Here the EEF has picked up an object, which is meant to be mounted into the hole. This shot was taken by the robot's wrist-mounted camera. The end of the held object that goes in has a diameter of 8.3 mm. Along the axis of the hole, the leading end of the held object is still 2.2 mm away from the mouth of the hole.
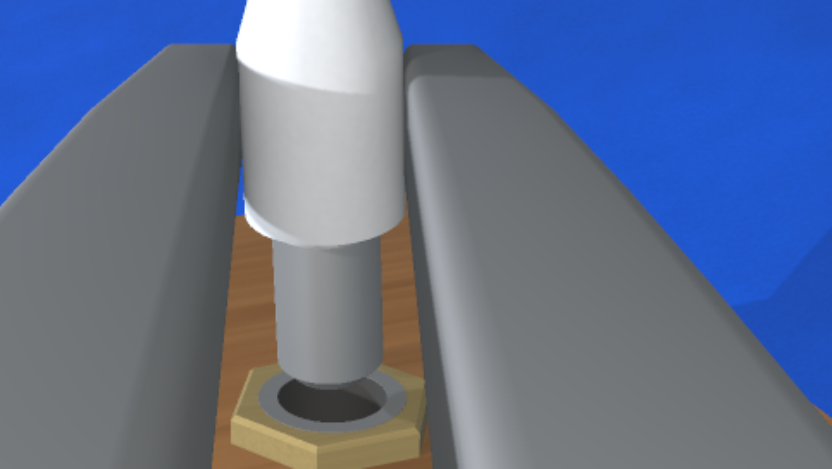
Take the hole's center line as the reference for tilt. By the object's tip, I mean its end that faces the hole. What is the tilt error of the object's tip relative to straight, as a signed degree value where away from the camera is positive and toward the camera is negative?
+3°
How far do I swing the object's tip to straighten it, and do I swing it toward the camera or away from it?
3°, toward the camera
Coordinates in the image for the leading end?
(331, 370)
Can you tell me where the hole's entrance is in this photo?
(332, 396)
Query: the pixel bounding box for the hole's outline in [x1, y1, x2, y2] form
[277, 371, 387, 423]
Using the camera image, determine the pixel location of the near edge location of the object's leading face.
(331, 389)
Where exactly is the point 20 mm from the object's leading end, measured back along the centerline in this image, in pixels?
(322, 137)
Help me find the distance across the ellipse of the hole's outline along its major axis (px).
110
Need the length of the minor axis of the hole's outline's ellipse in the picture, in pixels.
51
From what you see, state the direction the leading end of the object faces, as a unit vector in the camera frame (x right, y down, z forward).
[0.03, 0.92, 0.40]
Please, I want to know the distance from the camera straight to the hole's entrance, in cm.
16.6 cm
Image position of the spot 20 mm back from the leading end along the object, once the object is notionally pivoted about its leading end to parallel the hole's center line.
(331, 131)
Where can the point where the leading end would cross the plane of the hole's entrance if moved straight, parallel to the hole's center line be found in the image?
(331, 396)
